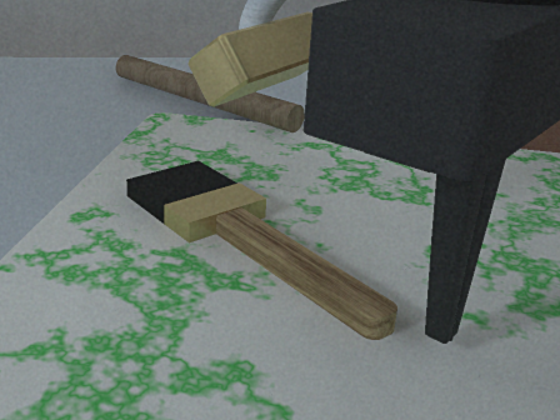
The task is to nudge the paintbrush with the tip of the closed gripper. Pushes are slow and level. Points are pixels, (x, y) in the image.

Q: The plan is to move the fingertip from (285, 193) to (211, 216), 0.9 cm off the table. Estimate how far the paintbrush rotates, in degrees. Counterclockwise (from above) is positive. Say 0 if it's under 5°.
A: 19
